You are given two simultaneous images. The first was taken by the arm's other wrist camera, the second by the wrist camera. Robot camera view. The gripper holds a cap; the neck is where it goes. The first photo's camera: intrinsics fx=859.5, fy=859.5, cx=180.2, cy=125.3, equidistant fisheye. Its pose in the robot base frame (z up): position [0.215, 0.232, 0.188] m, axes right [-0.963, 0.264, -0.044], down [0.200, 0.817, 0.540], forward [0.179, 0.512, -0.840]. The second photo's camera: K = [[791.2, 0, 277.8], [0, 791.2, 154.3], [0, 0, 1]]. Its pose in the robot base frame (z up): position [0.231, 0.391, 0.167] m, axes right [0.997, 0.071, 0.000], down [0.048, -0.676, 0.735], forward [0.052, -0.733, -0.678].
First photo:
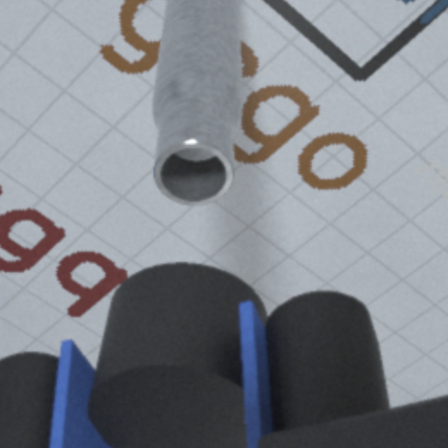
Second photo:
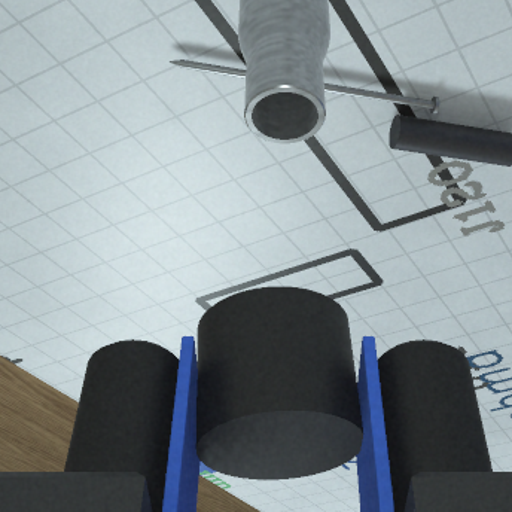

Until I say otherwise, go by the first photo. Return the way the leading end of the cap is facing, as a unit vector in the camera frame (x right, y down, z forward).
[0.10, -0.56, 0.83]
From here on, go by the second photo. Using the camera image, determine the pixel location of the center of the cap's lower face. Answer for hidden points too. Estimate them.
[273, 327]
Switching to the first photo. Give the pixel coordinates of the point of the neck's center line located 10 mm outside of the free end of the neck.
[191, 215]
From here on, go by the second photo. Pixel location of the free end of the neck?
[284, 116]
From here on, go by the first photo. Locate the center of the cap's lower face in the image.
[188, 318]
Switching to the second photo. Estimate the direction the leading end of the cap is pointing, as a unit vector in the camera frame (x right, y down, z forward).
[-0.06, -0.73, 0.68]
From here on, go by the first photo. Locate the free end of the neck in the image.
[193, 175]
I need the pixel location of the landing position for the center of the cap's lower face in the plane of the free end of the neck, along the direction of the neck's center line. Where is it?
[196, 155]
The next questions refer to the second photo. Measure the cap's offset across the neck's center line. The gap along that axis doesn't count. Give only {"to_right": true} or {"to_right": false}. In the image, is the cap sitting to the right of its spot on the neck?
{"to_right": false}
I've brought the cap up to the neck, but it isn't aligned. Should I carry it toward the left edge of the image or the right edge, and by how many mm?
The right edge, 1.7 mm
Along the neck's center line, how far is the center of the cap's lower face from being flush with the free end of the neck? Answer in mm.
34.5 mm
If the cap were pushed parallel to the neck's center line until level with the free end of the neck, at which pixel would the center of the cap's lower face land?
[274, 132]
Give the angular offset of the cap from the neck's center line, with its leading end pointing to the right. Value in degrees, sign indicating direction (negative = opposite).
-3
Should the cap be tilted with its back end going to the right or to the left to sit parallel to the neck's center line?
left
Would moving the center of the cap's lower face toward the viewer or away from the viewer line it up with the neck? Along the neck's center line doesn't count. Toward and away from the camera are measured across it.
toward
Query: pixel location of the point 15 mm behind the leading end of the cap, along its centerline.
[280, 442]
